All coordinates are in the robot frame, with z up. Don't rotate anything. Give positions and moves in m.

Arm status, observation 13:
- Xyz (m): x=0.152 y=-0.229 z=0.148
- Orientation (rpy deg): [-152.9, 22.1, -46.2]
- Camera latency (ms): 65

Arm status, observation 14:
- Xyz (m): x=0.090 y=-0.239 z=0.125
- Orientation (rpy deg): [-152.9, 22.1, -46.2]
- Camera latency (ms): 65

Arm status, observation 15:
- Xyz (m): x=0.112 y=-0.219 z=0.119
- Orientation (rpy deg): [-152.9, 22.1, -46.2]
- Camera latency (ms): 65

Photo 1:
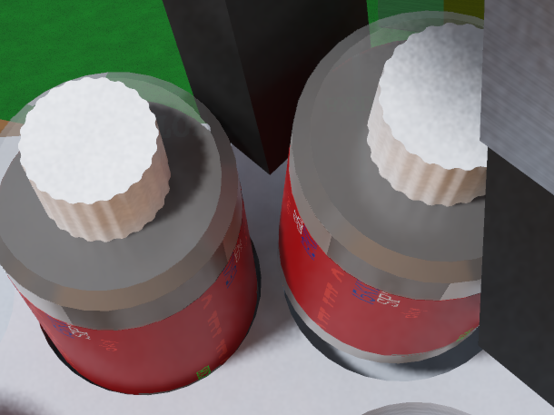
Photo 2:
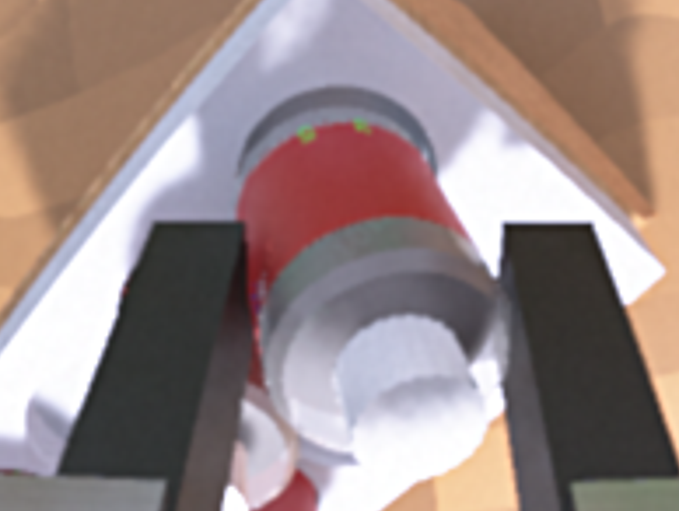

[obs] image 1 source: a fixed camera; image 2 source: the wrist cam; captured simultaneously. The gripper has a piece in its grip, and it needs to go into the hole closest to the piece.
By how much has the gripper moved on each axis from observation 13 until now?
x=-0.040 y=0.010 z=-0.029
